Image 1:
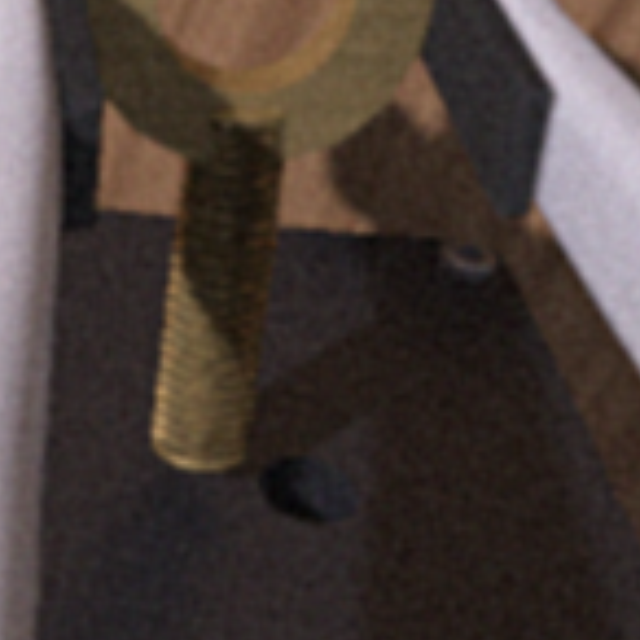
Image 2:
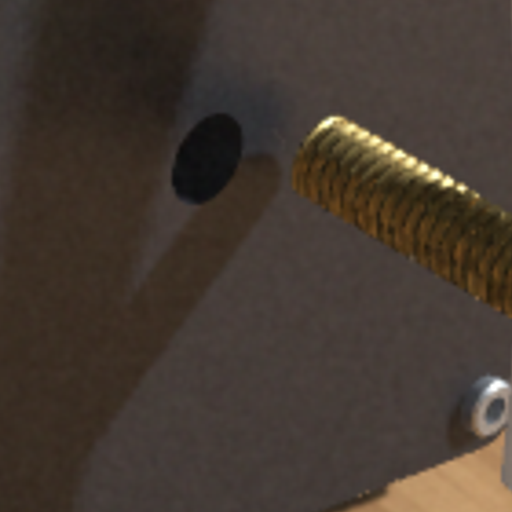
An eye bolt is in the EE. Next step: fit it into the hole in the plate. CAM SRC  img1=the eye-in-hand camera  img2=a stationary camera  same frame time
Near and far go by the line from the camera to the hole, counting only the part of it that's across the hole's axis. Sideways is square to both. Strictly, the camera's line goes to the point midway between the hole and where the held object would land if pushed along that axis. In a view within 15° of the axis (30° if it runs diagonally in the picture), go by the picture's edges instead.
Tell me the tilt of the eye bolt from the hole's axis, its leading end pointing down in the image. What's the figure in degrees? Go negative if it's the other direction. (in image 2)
-3
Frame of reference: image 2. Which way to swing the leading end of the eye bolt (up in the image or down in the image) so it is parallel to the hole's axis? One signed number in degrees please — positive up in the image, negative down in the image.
-3
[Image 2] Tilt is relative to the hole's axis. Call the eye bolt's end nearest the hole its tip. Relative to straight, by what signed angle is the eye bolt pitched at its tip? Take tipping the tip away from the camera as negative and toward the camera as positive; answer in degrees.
+9°
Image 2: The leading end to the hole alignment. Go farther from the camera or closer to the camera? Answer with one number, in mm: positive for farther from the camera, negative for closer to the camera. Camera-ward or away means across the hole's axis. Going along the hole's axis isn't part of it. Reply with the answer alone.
-8.8
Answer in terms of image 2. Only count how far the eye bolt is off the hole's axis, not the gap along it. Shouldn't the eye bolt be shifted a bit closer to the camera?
Yes
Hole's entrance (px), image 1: [308, 489]
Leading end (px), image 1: [200, 445]
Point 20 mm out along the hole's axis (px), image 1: [373, 296]
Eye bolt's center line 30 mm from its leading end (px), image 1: [240, 104]
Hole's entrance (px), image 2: [207, 159]
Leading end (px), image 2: [317, 154]
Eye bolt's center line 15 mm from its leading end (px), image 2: [457, 234]
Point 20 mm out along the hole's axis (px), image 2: [383, 248]
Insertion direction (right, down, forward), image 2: [-0.55, -0.31, 0.77]
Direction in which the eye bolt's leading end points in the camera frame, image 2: [-0.63, -0.41, 0.66]
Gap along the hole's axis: 3.5 mm
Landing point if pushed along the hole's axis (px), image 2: [287, 139]
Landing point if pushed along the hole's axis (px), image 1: [190, 477]
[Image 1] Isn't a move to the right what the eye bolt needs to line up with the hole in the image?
Yes
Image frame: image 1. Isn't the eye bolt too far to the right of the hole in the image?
No
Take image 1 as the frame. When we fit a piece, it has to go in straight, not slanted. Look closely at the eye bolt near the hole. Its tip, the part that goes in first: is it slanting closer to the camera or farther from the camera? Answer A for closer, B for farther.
A
